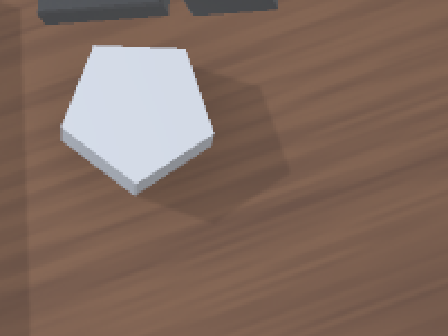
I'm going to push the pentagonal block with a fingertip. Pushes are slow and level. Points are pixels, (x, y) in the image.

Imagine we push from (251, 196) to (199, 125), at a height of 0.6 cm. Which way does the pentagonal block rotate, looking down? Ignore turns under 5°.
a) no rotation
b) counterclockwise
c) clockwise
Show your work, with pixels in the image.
In the image, it goes mostly up.
The center of mass is at (137, 113).
The push's line passes right of the center of mass.
Pushing up, right of the center of mass, turns it counterclockwise.
Answer: b
